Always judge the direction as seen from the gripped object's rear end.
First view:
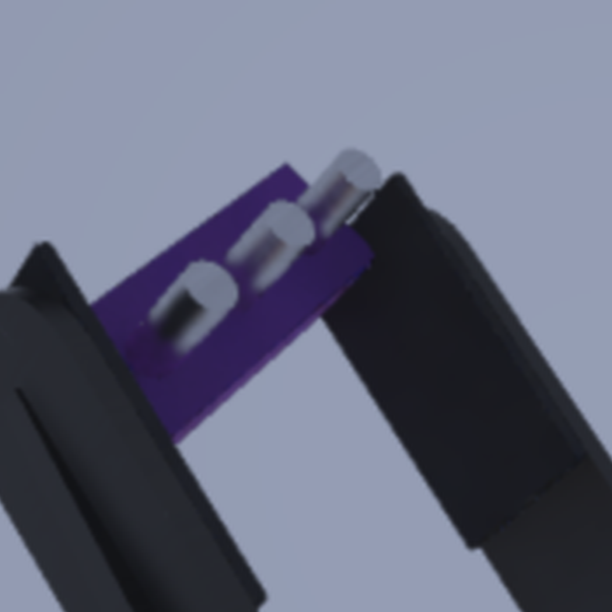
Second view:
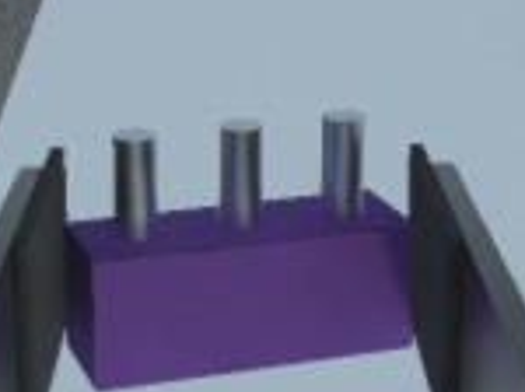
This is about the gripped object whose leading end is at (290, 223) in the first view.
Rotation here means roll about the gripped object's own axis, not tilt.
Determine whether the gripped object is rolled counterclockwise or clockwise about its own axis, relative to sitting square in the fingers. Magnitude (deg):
clockwise, 19°
